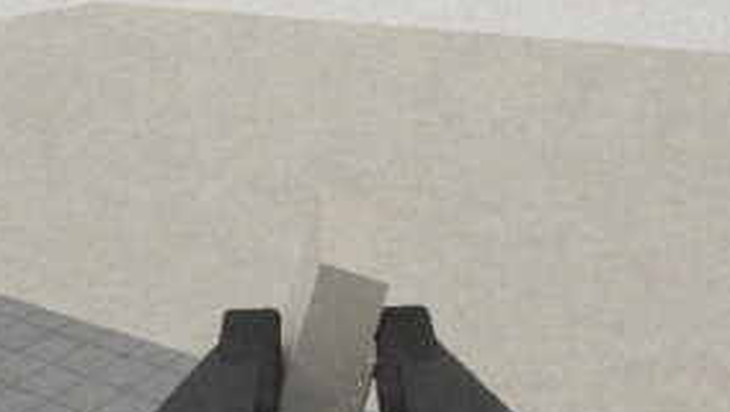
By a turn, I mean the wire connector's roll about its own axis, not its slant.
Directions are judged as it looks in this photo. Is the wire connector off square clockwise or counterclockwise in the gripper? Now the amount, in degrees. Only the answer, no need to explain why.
Clockwise, 19 deg

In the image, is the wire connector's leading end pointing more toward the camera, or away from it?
Away
